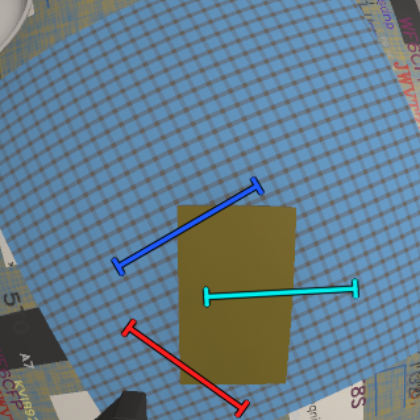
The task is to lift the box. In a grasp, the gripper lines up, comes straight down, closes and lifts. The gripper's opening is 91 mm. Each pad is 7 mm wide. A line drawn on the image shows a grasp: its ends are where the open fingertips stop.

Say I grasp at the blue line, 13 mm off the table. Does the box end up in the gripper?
No.
